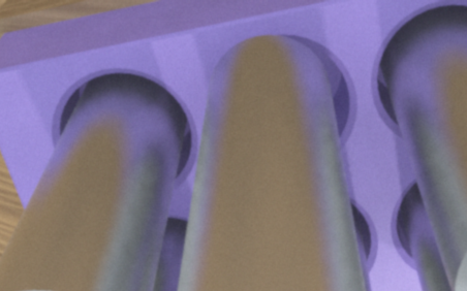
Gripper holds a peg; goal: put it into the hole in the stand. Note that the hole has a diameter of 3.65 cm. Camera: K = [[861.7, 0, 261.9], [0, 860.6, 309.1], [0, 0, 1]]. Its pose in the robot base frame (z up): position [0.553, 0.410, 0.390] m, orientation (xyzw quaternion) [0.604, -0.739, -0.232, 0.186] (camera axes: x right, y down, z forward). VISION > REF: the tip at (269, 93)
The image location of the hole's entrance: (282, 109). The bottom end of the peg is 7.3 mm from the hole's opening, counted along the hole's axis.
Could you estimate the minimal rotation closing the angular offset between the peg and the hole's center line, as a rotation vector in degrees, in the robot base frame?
[0, 0, 0]
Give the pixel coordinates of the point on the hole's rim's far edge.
(283, 171)
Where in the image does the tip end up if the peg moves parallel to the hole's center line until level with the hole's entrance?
(269, 83)
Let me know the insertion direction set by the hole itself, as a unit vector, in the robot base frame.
[0.00, 0.00, -1.00]
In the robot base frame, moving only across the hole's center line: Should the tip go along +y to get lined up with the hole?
no
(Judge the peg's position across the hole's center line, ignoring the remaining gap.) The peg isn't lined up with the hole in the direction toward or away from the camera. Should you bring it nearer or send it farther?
Farther
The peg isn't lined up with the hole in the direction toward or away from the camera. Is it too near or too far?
Too near
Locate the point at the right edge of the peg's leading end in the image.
(322, 91)
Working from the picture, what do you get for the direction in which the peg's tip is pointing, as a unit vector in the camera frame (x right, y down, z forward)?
[0.00, -0.57, 0.82]
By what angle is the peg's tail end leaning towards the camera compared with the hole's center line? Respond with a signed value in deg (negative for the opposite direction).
-0.1
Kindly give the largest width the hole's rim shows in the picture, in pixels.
135
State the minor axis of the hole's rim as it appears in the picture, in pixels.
128
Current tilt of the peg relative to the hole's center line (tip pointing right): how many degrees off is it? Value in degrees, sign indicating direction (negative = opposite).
-0.1
